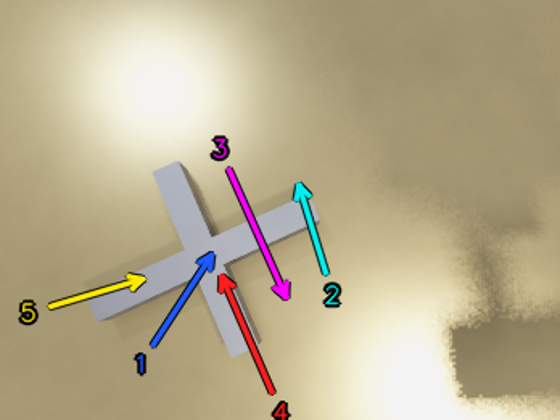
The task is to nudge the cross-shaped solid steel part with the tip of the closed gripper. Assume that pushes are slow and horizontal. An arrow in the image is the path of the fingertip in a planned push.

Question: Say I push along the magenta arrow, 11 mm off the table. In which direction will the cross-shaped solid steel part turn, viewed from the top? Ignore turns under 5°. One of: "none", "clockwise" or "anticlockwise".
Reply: clockwise
